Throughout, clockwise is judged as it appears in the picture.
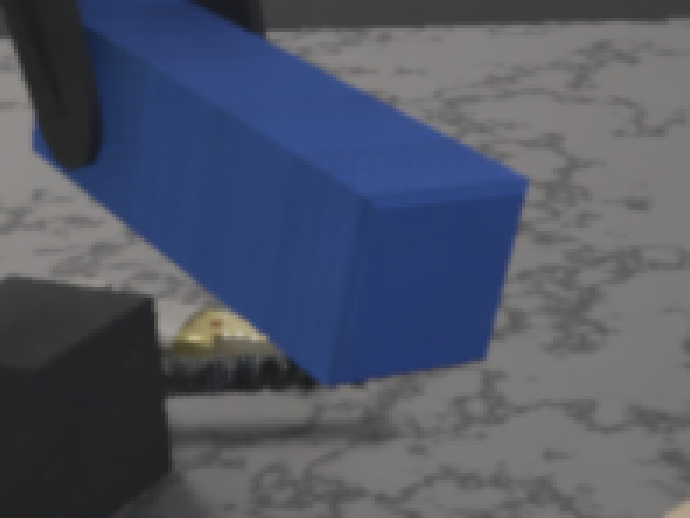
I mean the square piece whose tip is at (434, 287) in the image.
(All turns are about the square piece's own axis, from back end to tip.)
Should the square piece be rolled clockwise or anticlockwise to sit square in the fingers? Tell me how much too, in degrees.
Anticlockwise, 8.9 degrees

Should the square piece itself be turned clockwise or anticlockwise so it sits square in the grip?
Anticlockwise
